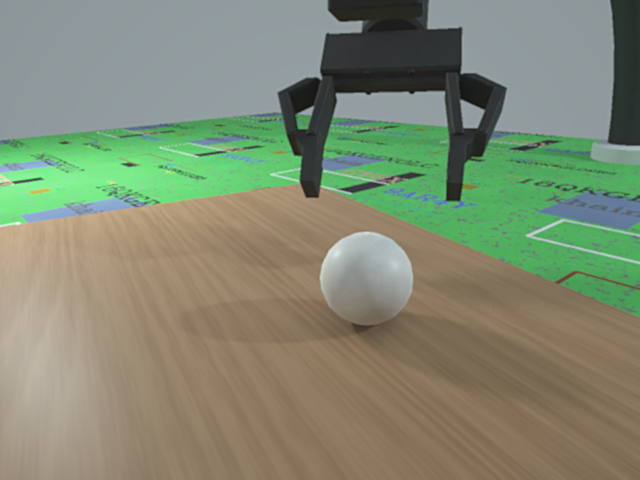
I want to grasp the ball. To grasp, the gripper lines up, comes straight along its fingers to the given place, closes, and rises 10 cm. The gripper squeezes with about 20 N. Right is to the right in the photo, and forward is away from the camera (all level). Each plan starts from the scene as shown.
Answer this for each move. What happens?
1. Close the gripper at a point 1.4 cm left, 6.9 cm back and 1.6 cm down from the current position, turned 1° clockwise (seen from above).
It slips out of the fingers as they lift.
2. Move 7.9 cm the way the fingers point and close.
A finger hits the table on the way in.
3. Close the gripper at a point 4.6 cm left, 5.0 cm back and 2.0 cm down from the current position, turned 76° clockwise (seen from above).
A finger hits the ball on the way in.
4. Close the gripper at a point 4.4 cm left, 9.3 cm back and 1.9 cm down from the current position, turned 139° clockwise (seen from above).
A finger hits the ball on the way in.
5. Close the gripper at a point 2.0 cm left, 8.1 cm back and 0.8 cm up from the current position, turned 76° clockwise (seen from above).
The fingers miss it, and close on air.
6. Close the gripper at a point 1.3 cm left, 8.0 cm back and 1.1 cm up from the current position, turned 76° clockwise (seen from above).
The fingers miss it, and close on air.
